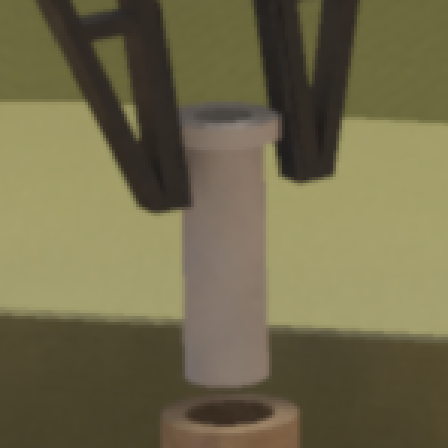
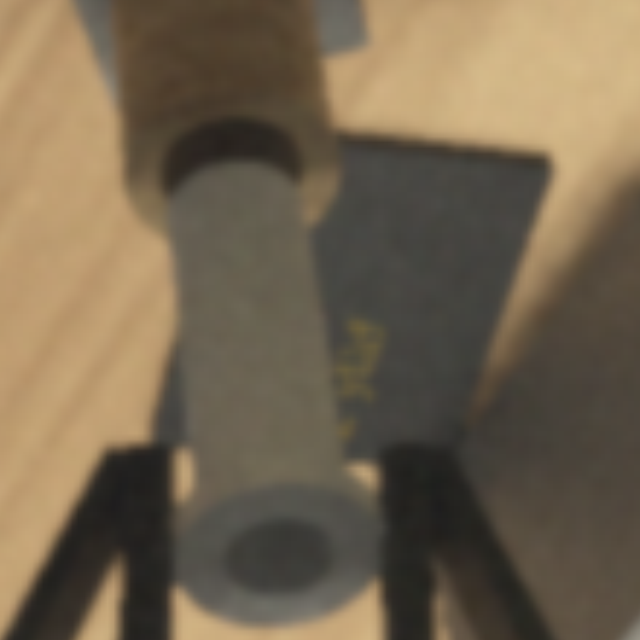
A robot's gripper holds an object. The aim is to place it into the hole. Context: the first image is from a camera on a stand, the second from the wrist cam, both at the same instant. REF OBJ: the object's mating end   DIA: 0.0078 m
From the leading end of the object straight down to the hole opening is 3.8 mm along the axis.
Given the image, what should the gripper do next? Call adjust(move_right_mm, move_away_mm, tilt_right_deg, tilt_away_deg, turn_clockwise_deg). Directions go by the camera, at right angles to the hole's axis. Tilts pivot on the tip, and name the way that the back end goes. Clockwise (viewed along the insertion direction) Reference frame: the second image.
adjust(0.1, 0.2, 0, 0, 0)
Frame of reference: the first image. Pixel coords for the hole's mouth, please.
(229, 413)
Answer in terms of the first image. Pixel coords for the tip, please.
(226, 374)
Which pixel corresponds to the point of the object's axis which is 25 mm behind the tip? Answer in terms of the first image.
(221, 119)
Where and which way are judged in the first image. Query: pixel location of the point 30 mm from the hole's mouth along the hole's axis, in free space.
(221, 107)
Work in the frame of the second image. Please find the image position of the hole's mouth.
(232, 173)
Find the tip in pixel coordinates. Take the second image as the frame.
(235, 214)
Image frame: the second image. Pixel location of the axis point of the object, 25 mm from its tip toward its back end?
(279, 552)
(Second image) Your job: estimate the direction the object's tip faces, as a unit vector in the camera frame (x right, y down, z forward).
[-0.10, -0.59, 0.80]
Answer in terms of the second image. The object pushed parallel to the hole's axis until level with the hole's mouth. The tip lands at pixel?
(230, 170)
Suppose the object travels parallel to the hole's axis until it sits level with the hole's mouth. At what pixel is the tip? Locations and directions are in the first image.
(227, 412)
